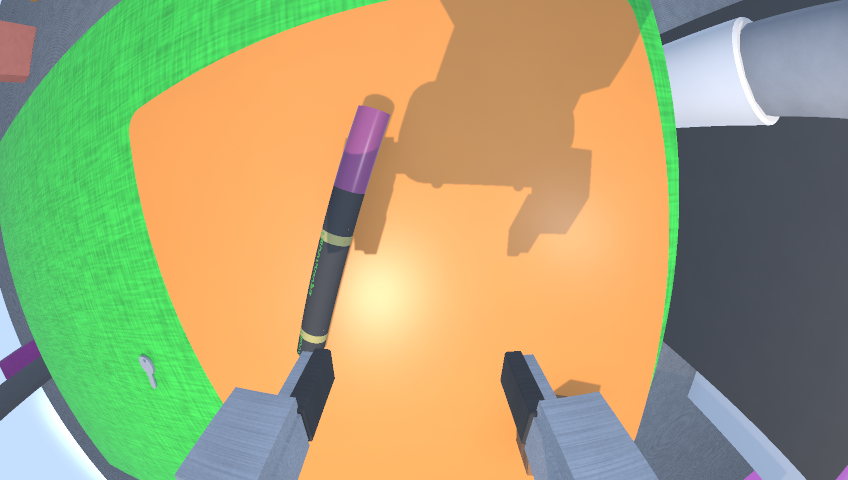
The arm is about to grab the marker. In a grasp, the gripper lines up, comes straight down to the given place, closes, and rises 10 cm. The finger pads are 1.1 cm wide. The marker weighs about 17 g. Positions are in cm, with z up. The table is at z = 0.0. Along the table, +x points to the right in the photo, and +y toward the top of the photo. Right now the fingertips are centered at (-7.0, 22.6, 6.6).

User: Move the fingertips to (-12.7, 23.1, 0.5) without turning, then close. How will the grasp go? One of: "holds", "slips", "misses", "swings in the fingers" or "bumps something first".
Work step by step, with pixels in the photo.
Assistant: Open fingertips: (264, 287) and (369, 292)
Their height above the table: 0.5 cm
Way in: clear.
The fingers overlap it by 1.1 cm from their tips.
Width at the pads: 2.1 cm
Once gripped, the pads press on it head-on.
Weight: about 17 g
Center of mass: (334, 244), 2.8 cm horizontally from the middle of where it's gripped
The pads can hold that.
Answer: holds
